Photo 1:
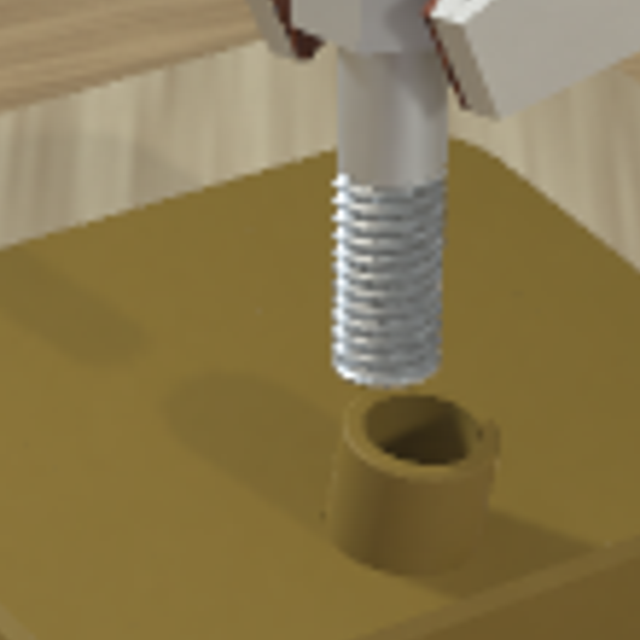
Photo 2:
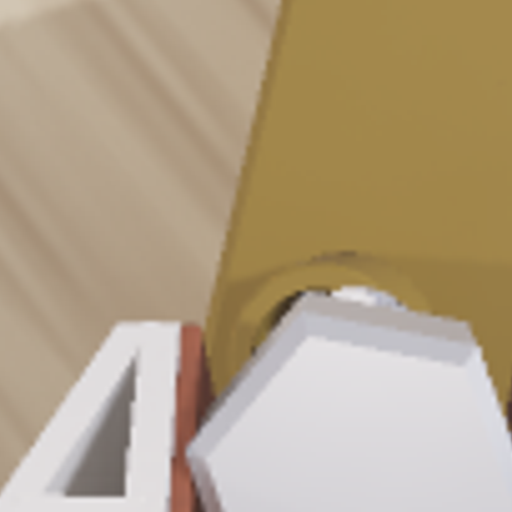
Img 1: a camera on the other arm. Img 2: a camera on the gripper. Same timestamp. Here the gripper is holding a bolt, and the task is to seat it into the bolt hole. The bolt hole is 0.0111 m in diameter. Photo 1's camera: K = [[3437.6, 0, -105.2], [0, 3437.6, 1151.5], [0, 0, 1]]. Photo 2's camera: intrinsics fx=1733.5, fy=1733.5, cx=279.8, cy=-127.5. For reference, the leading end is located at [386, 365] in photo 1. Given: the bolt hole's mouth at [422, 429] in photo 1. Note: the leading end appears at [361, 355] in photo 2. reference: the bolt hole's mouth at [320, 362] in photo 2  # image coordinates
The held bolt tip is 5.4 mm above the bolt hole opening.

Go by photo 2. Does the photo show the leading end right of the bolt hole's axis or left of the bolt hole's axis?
right
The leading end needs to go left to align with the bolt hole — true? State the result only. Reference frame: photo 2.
yes
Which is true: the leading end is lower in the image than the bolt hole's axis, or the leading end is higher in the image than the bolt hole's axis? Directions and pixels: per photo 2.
higher
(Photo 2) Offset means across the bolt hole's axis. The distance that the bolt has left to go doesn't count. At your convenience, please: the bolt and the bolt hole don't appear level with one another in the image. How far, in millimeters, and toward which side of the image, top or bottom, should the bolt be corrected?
Toward the bottom, 1 mm
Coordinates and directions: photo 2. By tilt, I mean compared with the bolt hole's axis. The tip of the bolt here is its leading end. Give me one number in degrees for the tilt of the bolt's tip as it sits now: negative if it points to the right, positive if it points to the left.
+11°
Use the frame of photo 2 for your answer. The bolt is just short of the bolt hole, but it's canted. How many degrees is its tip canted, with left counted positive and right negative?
+11°
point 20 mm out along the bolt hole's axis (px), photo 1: [459, 243]
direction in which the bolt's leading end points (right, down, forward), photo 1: [0.07, 0.77, 0.63]
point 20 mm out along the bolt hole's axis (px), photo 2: [255, 404]
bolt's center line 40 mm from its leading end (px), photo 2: [361, 479]
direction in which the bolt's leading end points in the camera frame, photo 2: [0.05, 0.12, 0.99]
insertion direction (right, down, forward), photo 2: [0.24, 0.13, 0.96]
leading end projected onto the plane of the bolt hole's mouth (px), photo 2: [374, 345]
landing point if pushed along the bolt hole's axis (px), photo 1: [377, 414]
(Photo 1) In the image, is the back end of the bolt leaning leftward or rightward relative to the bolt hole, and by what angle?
Leftward, 9°
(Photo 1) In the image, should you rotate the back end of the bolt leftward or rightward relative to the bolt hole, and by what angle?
Rightward, 9°
